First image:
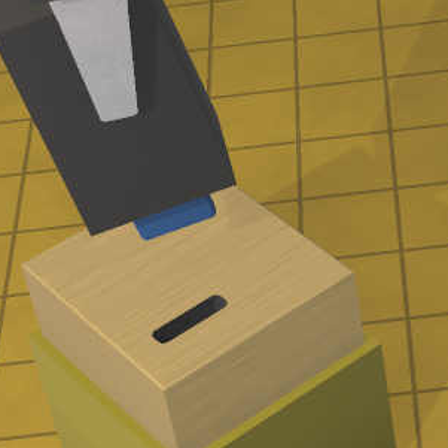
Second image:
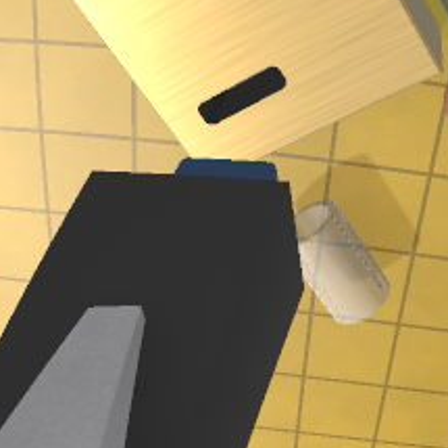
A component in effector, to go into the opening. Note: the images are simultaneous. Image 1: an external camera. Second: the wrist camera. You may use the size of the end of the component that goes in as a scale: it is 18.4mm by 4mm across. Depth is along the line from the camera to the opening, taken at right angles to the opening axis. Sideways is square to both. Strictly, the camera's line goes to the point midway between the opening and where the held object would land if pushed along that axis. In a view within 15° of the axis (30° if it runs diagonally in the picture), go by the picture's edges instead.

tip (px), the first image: [179, 223]
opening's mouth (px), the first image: [190, 318]
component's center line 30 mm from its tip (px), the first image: [136, 135]
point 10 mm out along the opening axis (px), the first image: [182, 287]
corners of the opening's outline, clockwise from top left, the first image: [148, 334], [216, 292], [230, 303], [162, 345]
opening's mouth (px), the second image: [241, 95]
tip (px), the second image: [229, 167]
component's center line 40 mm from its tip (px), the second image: [151, 333]
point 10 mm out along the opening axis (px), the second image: [233, 118]
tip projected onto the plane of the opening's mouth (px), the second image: [253, 95]
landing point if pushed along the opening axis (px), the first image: [200, 316]
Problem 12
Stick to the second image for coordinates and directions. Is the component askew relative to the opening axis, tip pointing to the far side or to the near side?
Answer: near side
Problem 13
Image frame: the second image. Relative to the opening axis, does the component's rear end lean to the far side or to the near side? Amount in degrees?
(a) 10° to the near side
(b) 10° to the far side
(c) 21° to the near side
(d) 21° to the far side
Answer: b
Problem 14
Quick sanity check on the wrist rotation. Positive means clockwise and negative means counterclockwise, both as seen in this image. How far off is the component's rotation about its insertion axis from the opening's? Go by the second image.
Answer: 27°
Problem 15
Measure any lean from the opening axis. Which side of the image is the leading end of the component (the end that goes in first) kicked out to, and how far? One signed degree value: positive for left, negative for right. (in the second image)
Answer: -6°
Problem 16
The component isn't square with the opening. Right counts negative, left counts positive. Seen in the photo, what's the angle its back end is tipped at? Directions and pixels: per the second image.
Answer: 6°
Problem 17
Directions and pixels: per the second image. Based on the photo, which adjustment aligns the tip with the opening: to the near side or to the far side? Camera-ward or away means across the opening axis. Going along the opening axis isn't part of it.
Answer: far side
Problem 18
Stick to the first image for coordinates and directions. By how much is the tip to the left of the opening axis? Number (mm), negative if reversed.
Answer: -2.5
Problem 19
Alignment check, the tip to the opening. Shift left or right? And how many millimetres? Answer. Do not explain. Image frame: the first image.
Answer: left, 2.5 mm
